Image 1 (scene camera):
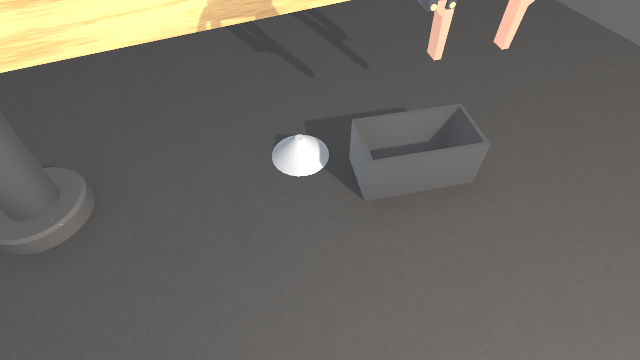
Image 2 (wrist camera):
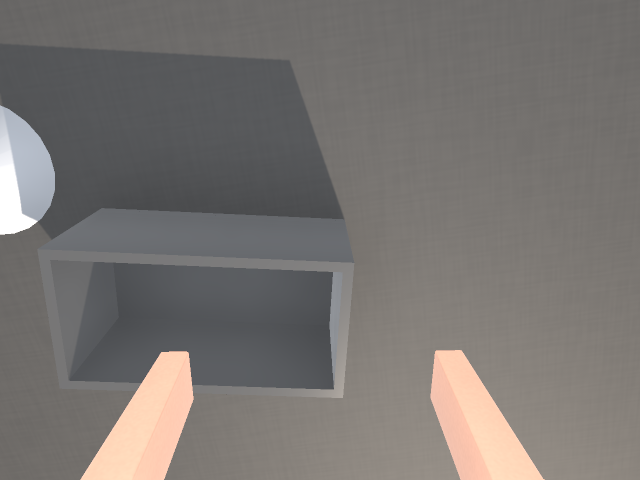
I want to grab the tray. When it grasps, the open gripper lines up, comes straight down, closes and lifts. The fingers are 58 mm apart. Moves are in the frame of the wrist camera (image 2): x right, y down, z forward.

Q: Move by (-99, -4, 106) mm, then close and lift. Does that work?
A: Yes.
